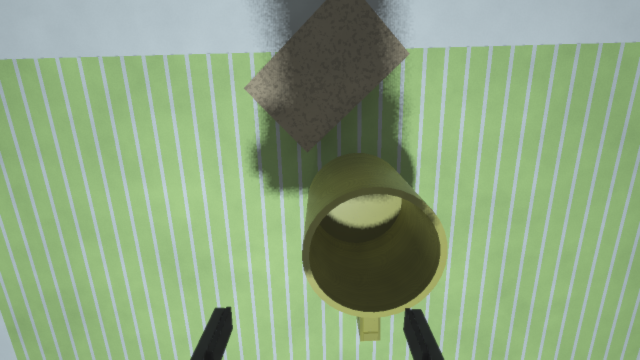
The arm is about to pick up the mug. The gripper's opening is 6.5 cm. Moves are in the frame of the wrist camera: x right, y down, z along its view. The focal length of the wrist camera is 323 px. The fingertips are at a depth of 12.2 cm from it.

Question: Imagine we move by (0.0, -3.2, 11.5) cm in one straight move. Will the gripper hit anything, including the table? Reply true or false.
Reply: true

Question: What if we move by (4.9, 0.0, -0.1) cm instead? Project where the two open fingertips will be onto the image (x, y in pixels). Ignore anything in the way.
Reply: (362, 318) and (535, 319)

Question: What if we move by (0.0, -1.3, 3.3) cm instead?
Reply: (251, 262) and (385, 263)

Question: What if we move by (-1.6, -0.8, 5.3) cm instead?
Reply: (229, 262) and (348, 262)

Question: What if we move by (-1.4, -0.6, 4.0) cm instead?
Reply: (226, 271) and (356, 272)
